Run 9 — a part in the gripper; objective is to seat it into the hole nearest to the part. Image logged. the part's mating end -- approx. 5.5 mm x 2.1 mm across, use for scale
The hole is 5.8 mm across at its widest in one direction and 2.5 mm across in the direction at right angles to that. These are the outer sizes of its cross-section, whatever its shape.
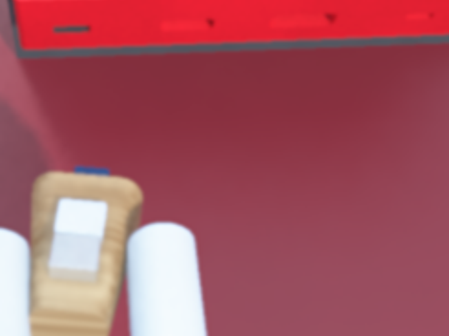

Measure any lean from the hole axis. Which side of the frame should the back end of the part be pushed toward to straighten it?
Right
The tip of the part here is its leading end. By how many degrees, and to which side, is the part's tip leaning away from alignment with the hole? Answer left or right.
7 degrees, right
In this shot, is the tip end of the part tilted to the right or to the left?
It's tilted to the right.
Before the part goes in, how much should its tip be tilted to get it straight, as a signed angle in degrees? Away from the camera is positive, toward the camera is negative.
-32°
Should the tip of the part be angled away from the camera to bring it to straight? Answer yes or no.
no
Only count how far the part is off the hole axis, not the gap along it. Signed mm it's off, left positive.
-2.3 mm
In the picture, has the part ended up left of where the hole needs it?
No
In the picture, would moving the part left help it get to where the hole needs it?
Yes
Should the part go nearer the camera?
Yes
